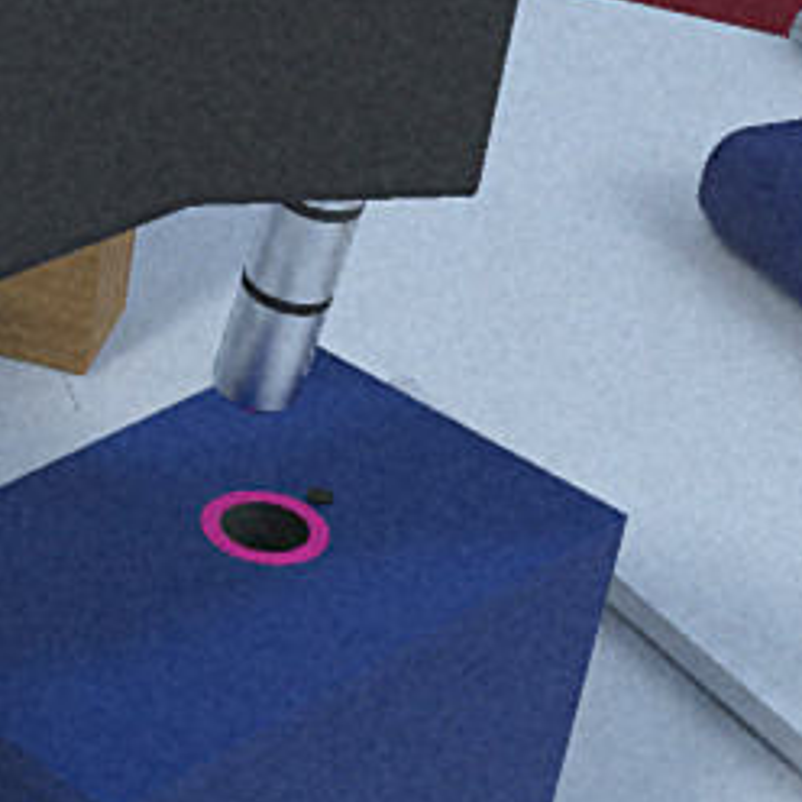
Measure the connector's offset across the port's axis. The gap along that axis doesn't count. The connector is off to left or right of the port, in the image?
Left

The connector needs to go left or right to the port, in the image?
Right

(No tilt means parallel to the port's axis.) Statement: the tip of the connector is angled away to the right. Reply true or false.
false

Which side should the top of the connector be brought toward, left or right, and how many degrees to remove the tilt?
Left, 7°

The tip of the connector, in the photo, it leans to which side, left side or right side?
left
